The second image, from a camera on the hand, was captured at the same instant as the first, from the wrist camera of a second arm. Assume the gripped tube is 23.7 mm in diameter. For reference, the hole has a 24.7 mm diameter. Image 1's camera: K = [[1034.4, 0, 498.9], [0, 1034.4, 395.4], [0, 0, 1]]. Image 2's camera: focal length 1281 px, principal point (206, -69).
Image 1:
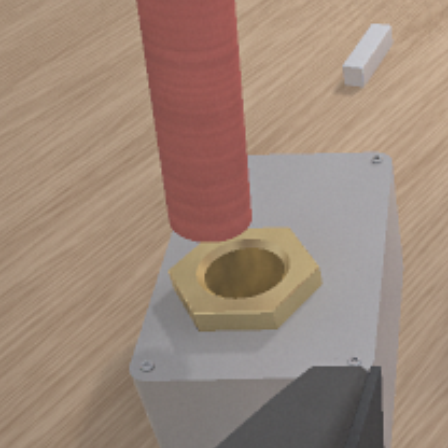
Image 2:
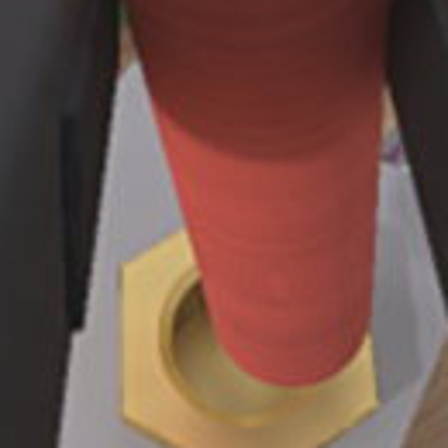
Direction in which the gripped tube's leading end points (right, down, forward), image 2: [0.09, 0.55, 0.83]
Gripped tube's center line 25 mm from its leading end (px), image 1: (202, 144)
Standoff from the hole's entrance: 20.5 mm
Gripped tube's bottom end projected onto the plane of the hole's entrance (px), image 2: (280, 340)
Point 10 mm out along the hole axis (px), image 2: (249, 316)
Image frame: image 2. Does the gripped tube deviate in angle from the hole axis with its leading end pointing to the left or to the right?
Right
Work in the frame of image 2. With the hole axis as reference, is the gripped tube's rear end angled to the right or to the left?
Left
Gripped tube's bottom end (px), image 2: (291, 305)
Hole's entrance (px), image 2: (246, 333)
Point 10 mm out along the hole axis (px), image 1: (236, 242)
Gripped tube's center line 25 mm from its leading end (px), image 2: (284, 246)
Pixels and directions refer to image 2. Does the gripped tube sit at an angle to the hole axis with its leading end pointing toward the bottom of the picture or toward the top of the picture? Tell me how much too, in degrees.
2° down
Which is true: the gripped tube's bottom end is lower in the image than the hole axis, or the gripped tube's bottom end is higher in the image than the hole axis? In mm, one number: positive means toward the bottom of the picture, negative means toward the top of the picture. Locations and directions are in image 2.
+1.0
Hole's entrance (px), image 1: (243, 268)
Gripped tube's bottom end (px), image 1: (210, 218)
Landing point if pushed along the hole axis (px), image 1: (225, 271)
